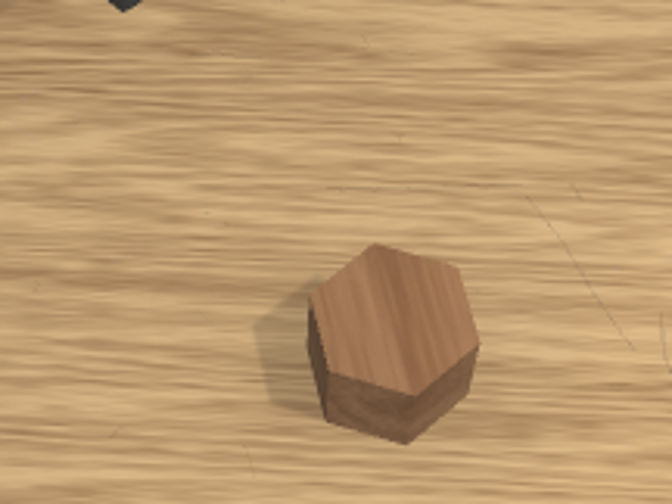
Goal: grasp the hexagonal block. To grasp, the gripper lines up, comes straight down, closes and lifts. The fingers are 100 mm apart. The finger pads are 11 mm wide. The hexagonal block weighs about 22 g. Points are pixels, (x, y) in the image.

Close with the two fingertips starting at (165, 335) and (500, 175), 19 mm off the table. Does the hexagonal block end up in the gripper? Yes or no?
No
